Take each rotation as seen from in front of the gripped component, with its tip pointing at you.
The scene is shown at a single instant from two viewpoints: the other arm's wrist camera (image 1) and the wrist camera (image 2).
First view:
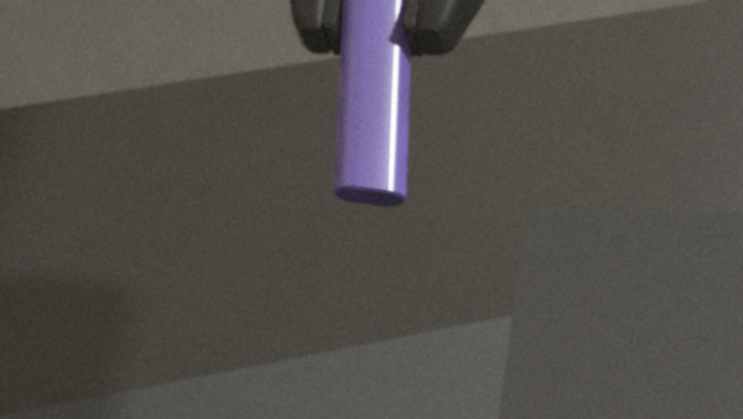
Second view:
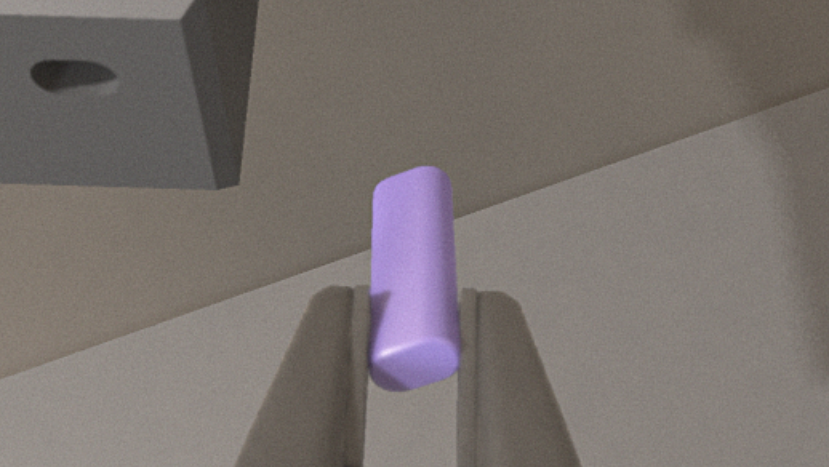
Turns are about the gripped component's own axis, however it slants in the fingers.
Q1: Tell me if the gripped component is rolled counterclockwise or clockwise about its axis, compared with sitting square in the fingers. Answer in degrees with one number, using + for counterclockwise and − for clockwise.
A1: -24
